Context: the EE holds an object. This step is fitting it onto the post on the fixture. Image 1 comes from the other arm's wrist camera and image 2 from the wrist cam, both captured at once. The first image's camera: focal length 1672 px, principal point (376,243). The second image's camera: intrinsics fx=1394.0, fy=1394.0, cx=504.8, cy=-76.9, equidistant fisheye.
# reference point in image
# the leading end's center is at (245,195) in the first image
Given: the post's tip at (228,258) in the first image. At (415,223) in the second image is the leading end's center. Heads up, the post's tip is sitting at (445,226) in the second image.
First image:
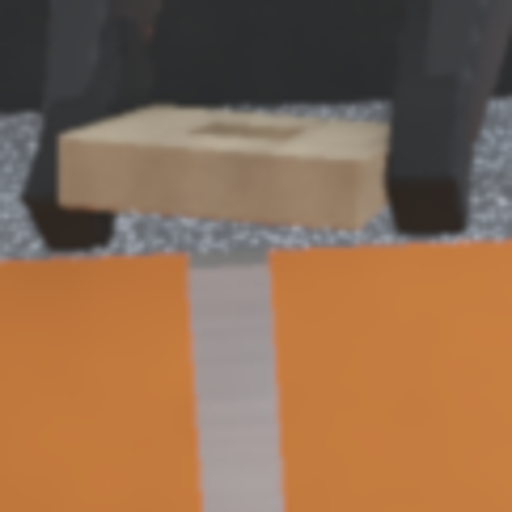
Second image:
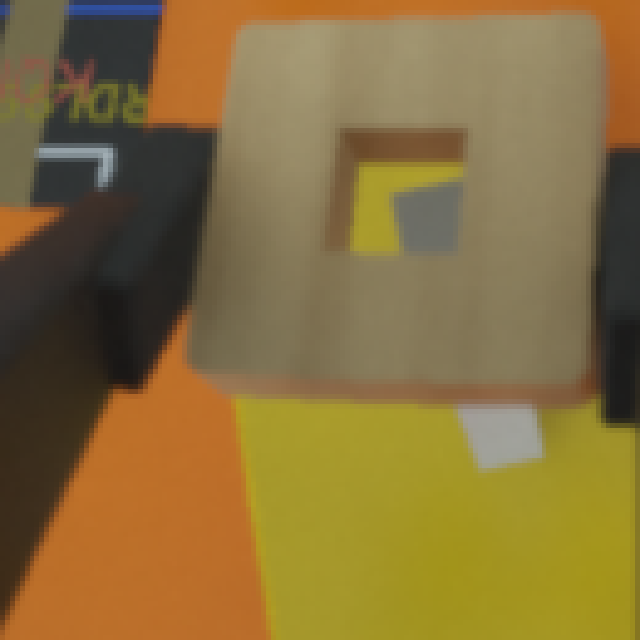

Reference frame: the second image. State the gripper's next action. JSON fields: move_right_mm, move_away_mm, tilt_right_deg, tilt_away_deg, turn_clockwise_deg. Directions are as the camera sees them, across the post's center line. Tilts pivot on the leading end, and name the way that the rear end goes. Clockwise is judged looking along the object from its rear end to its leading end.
{"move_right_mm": 2.1, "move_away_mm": 1.6, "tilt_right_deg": 5, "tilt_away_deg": -1, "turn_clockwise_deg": -16}

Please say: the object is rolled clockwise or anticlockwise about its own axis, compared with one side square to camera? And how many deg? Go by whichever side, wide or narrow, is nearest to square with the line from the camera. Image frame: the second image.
Clockwise, 32.9°
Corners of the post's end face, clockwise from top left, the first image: (189,253), (267,248), (269,264), (187,269)
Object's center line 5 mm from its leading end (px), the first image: (247,142)
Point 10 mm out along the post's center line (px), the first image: (222,153)
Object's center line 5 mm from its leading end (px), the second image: (399,195)
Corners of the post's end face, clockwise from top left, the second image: (389,193), (483,173), (503,259), (406,280)
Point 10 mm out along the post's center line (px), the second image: (430,170)
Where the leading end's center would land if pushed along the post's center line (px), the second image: (425,252)
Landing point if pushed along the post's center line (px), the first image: (249,253)

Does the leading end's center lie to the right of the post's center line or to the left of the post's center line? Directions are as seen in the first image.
Right

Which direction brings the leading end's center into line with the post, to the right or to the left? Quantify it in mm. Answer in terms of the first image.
Left, 2.0 mm
